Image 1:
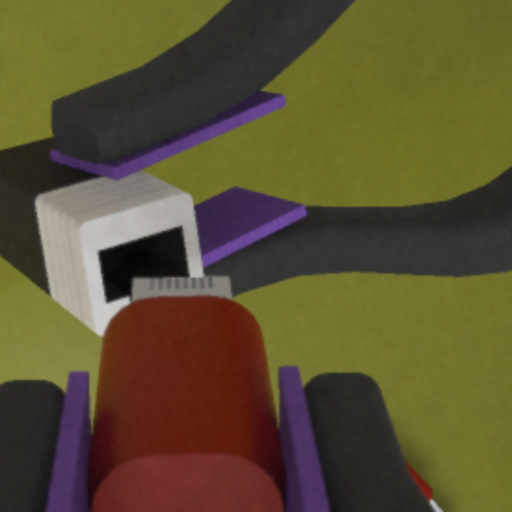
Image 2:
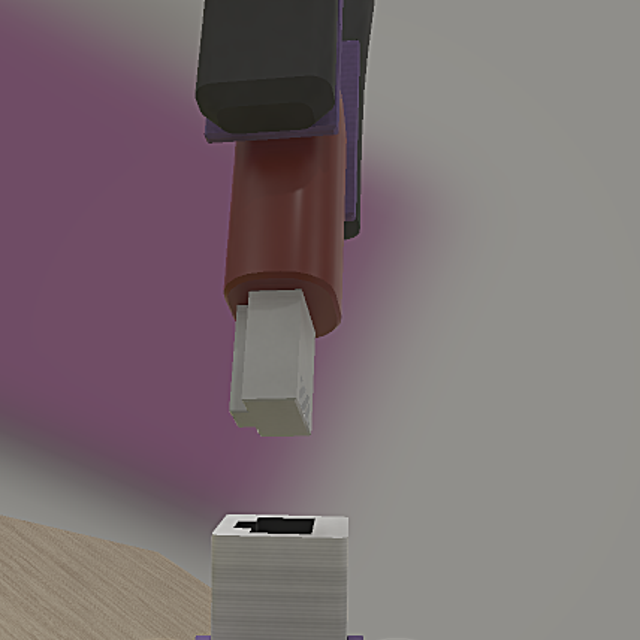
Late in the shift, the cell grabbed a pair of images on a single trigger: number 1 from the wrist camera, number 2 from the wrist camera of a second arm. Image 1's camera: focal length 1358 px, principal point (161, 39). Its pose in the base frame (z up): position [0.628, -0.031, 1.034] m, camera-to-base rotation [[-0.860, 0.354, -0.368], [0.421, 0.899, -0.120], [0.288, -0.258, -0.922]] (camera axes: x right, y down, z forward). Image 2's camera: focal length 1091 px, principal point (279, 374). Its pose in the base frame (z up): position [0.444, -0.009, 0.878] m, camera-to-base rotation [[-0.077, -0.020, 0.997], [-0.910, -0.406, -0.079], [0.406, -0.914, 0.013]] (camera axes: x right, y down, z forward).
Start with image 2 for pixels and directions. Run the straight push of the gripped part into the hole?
No. Swing the gripped part's back end 2° to the left and 26° toward the viewer, pivoting on its tip. Roll it 7° anticlockwise, as seen from its back end. Move the gripped part 0.9 mm to the right and 1.1 mm toward the viewer. Then slide it straight in.
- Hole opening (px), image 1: (144, 264)
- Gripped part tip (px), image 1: (181, 302)
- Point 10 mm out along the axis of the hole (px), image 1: (178, 285)
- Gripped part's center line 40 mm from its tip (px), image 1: (186, 468)
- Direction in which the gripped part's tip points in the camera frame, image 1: [0.00, -0.19, 0.98]
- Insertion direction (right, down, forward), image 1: [-0.43, -0.12, 0.89]
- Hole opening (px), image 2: (283, 525)
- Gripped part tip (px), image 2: (277, 419)
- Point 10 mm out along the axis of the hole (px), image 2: (284, 443)
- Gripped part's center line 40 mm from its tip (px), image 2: (292, 150)
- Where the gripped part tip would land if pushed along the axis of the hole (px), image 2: (276, 523)
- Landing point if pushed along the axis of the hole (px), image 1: (138, 273)

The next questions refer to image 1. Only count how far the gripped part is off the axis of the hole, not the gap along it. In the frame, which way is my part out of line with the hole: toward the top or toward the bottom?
bottom
